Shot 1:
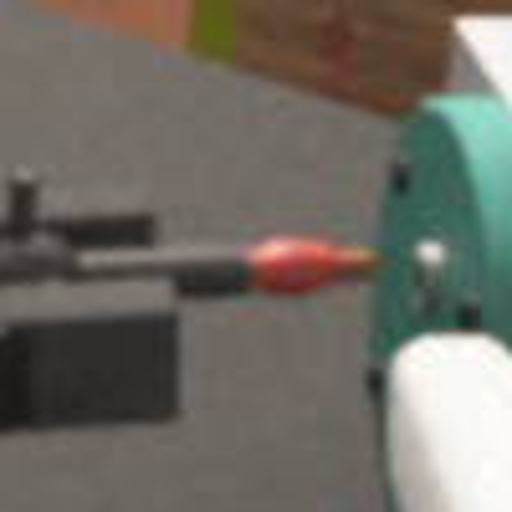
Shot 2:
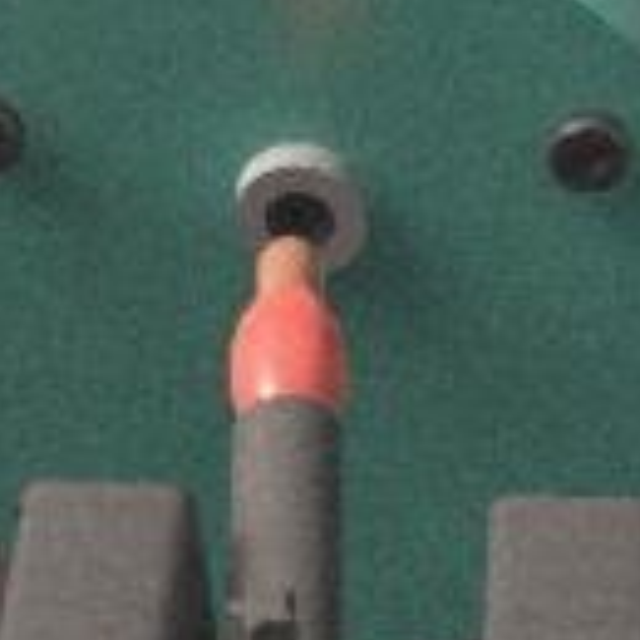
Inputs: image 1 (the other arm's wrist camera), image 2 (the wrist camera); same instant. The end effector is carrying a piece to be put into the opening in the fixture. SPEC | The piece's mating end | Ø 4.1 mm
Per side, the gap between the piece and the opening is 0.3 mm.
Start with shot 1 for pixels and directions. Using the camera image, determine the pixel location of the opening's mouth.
(418, 278)

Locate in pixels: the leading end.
(372, 266)

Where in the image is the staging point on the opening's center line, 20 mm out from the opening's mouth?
(268, 279)

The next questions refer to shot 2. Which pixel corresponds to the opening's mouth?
(300, 222)

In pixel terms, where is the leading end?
(290, 258)

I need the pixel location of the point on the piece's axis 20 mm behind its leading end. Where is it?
(287, 467)

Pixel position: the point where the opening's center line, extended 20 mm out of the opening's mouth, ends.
(272, 420)

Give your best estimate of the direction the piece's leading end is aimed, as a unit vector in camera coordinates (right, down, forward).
[-0.04, -0.79, 0.61]

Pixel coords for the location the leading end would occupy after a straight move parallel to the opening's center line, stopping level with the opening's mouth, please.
(298, 199)

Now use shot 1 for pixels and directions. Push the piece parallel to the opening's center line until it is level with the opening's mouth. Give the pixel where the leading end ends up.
(419, 266)

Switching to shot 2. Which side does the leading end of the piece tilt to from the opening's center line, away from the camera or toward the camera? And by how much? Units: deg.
1° away

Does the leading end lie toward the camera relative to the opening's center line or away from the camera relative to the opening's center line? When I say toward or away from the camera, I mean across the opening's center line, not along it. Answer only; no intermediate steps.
Toward

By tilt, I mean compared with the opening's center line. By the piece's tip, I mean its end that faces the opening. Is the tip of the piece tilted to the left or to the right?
The tip is tilted to the left.

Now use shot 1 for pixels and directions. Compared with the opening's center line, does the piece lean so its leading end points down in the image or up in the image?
Up

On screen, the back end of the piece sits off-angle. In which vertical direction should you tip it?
Up

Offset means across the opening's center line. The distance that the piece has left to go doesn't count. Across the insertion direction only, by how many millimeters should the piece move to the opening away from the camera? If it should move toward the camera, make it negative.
+0.9 mm

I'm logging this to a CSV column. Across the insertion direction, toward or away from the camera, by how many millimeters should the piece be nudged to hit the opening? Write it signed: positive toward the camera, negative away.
-0.9
